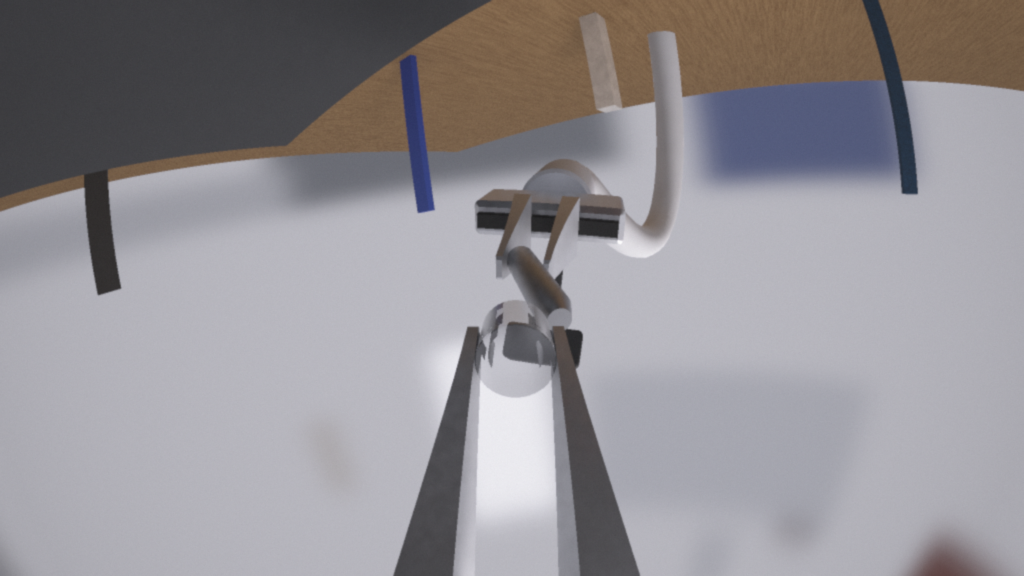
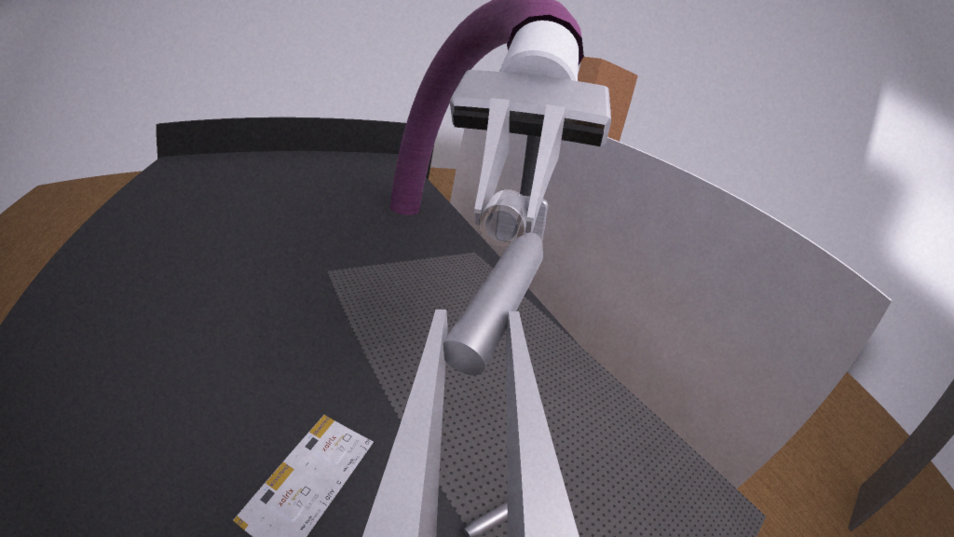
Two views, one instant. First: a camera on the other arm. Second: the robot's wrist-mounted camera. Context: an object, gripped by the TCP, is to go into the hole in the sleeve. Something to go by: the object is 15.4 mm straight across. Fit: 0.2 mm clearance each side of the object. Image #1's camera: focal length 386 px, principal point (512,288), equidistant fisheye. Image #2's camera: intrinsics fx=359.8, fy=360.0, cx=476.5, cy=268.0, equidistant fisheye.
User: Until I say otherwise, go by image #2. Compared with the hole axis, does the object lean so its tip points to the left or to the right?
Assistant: Right
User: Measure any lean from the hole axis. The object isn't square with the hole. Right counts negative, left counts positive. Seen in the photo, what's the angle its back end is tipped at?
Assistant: 9.2°
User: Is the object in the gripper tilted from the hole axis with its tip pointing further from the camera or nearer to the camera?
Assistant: Nearer
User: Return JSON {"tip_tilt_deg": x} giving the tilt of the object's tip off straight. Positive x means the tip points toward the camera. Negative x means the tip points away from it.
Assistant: {"tip_tilt_deg": 10.4}
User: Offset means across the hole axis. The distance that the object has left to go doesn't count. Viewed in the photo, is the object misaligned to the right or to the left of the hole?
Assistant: Right
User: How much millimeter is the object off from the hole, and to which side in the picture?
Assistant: 15.7 mm to the right
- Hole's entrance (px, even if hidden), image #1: (515,332)
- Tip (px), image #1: (559,320)
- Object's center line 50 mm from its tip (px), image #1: (529,272)
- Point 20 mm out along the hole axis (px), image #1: (515,313)
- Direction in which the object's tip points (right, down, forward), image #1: [0.18, 0.38, -0.91]
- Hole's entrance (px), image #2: (501,226)
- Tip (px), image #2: (532,242)
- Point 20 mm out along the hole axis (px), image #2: (493,243)
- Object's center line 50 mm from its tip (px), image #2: (487,316)
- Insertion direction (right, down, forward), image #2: [0.23, -0.48, 0.85]
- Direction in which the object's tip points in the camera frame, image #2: [0.41, -0.56, 0.72]
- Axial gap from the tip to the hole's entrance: 11.9 mm
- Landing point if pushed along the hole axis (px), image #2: (534,231)
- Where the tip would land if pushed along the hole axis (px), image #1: (563,331)
